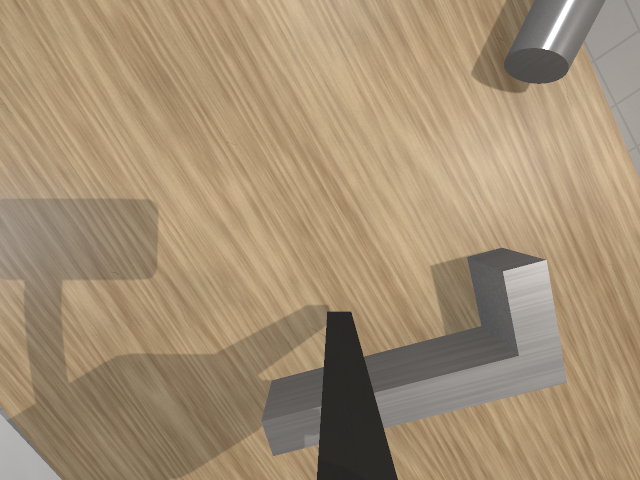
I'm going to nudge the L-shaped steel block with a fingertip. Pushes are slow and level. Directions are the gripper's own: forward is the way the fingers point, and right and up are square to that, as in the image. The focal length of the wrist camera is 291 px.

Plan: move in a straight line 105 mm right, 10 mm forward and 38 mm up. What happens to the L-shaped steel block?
It slides, and turns clockwise by about 20° (seen from above).

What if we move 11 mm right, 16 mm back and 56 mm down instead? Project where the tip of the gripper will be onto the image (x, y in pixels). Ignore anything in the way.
(359, 425)
